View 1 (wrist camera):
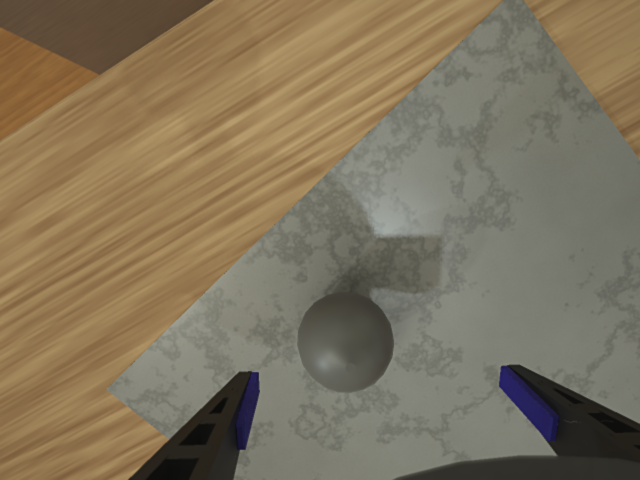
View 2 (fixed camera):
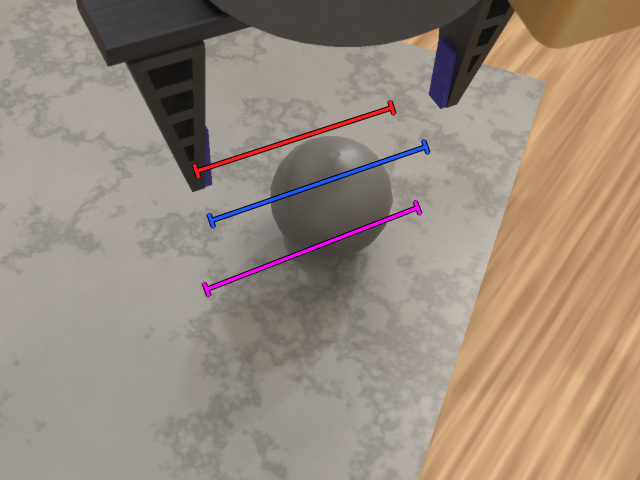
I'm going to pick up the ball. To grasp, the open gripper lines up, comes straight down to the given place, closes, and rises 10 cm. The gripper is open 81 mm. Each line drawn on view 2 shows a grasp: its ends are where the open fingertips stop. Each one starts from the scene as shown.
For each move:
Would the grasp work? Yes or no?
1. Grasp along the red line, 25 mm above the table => No
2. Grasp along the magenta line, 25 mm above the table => No
